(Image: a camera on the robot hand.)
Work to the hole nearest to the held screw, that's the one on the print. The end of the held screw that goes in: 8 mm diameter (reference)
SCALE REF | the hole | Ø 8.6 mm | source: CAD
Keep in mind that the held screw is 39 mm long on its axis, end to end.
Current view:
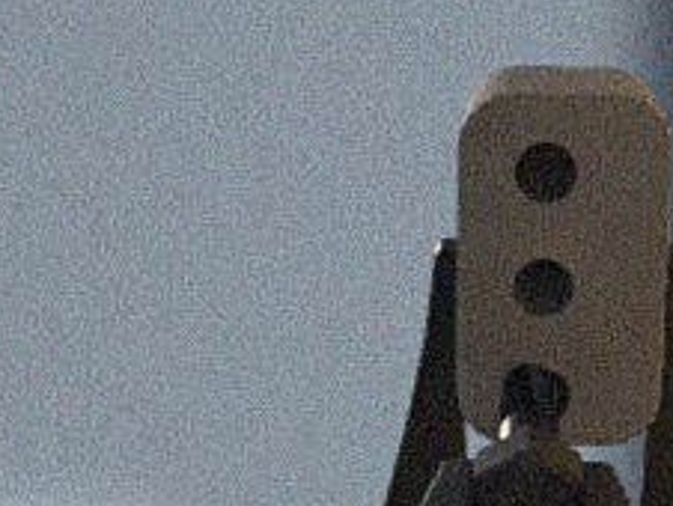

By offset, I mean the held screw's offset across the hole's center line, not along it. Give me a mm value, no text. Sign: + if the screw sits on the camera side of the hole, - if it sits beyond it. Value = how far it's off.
1.5
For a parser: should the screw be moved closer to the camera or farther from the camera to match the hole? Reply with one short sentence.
It should be moved farther from the camera.
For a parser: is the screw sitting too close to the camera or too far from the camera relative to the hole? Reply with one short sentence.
It is too close to the camera.
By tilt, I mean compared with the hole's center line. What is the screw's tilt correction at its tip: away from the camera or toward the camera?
The tip needs 2° toward the camera.
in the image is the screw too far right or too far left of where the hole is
too far left
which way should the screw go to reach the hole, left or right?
right
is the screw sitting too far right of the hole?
no
